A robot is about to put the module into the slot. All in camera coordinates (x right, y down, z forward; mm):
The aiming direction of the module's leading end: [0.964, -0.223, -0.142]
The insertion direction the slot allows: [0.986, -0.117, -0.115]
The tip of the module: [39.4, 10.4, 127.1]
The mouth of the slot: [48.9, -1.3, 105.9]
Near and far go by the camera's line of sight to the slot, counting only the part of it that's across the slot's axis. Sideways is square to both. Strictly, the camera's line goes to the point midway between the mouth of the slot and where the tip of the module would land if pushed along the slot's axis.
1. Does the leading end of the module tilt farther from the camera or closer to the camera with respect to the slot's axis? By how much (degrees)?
2 degrees closer

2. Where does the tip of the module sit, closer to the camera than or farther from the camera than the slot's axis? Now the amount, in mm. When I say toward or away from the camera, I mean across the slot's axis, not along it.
20.5 mm farther

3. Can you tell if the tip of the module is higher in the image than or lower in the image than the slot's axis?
lower

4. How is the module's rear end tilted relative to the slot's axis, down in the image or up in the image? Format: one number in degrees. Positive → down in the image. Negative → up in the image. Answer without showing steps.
6
